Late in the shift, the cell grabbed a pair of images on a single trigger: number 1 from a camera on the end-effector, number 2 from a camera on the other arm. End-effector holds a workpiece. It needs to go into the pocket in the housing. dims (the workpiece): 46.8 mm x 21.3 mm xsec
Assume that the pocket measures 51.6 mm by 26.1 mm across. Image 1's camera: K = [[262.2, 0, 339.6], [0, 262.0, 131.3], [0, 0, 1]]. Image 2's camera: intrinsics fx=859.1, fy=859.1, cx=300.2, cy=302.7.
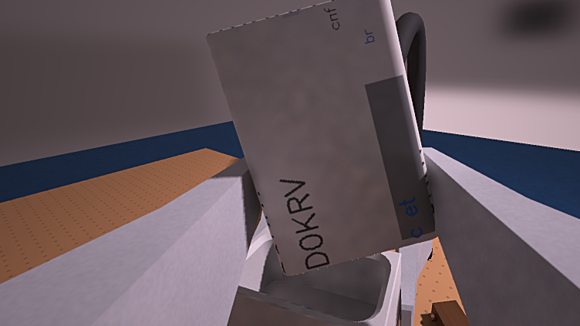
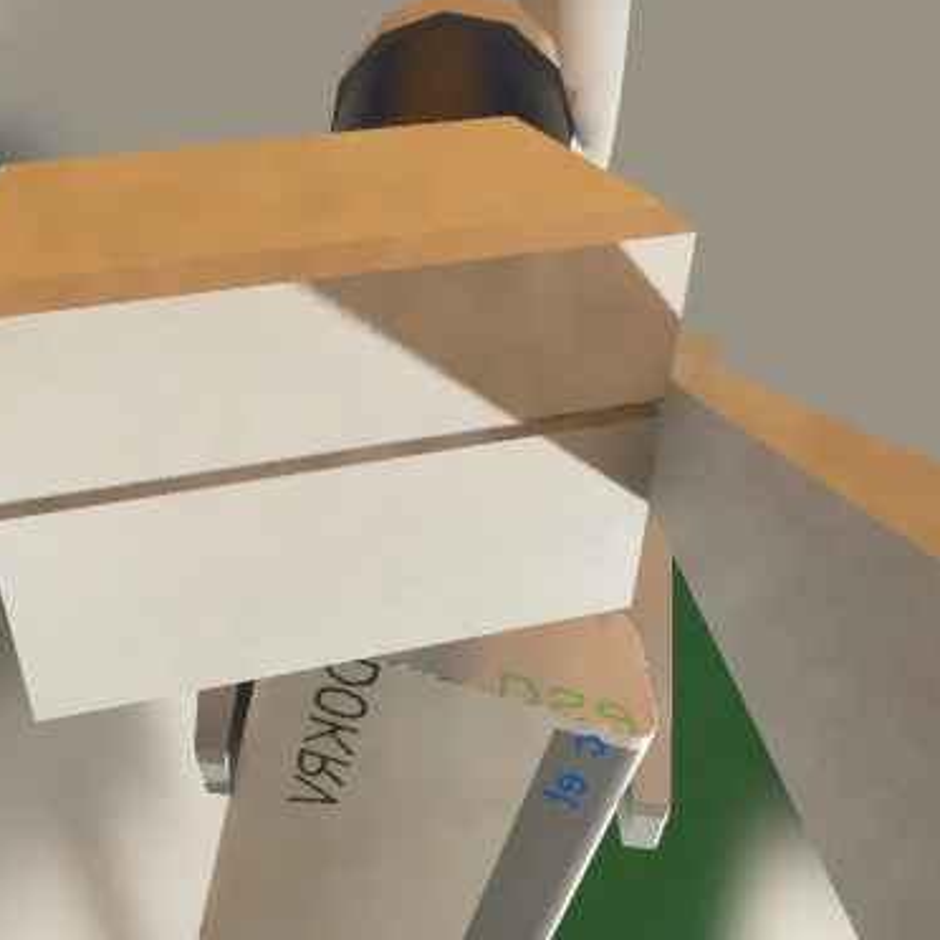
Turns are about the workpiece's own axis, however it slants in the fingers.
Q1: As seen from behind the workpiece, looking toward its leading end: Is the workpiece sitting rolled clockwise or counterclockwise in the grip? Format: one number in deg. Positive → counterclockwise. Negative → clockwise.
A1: 2
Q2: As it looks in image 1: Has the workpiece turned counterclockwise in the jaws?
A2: Yes
